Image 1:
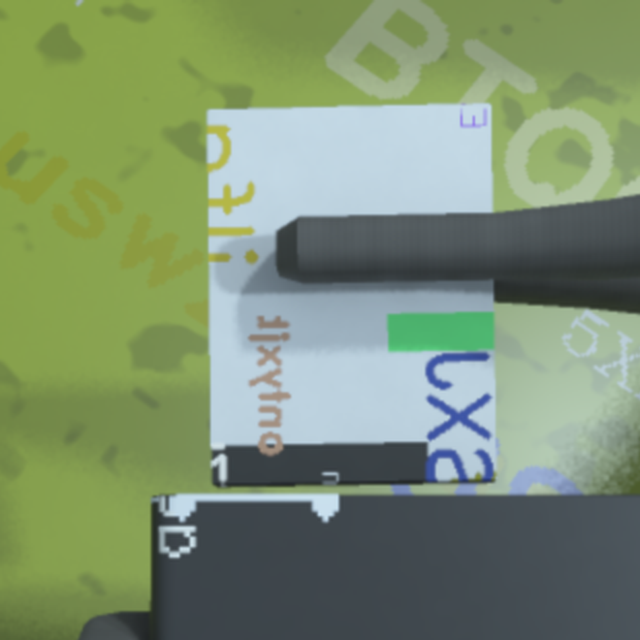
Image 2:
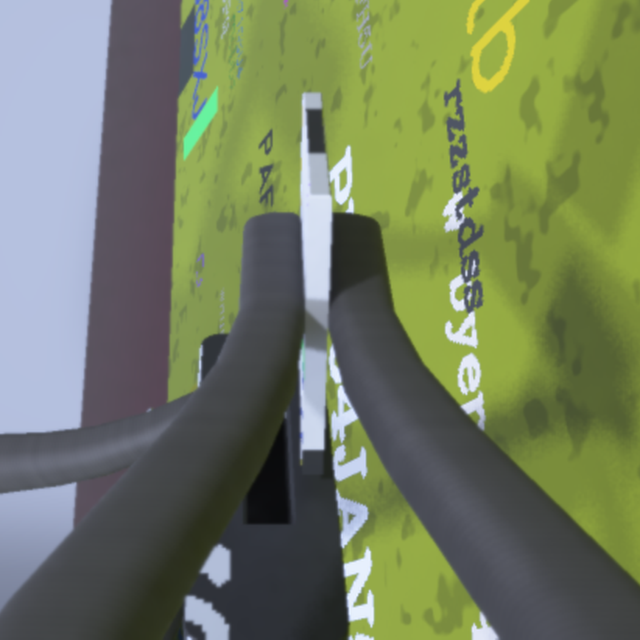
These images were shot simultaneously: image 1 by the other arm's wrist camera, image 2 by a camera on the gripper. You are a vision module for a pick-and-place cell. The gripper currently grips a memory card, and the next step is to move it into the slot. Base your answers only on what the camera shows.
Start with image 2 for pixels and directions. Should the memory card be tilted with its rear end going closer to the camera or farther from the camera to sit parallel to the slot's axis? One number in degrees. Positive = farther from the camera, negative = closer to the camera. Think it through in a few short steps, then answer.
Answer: If it were straight, the memory card would be seen about 51° from end-on
It's seen about 52° from end-on
Its rear end leans 52 - 51 = 1° farther from the camera, so its leading end points closer to the camera
So: -1
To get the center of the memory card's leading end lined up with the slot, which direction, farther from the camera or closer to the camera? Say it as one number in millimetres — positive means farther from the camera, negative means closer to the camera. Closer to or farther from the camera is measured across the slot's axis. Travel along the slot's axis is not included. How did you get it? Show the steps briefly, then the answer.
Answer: Image 2: leading end at (309, 400), slot at (267, 431)
Image 1: leading end at (354, 484), slot at (389, 502)
Let g be the gap along the axis, d the offset away from image 2's camera, and s the offset to the right in image 2
s ≈ 4.6 mm
In image 2 it looks 3.4 mm out along the axis: 0.76 g + 0.66 d - 0.02 s = 3.4
In image 1 it looks -3.0 mm across the axis (right is positive): -1.0 d + 0.05 s = -3.0
Solving: g = 1.8 mm, d = 3.2 mm
So: -3.2
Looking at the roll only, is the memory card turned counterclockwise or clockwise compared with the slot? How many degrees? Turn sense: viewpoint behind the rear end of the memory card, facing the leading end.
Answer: 1° clockwise
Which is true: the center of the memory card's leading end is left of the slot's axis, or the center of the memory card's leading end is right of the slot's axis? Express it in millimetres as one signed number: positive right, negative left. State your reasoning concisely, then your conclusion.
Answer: Leading end at (309, 400), slot at (267, 431)
Gap along the axis ≈ 1.9 mm
Pushed straight in, it lands at (308, 413)
Its miss has a component of 41.6 px right
Scale that way ≈ 9.02 px/mm
Offset = 41.6 / 9.02 = 4.6 mm
So: 4.6
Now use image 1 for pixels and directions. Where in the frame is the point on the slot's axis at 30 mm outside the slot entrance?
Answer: (389, 136)
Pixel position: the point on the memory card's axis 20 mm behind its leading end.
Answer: (351, 250)
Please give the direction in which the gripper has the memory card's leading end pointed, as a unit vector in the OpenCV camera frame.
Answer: [0.01, 1.00, -0.02]
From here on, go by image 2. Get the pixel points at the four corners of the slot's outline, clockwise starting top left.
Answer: (246, 358), (284, 358), (292, 521), (246, 521)
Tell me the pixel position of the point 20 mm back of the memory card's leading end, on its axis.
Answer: (313, 245)
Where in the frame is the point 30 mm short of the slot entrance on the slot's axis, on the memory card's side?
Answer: (266, 190)
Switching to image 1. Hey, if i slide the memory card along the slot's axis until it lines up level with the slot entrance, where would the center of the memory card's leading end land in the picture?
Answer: (354, 506)
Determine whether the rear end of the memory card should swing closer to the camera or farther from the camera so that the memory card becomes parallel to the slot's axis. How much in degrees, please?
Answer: 0°
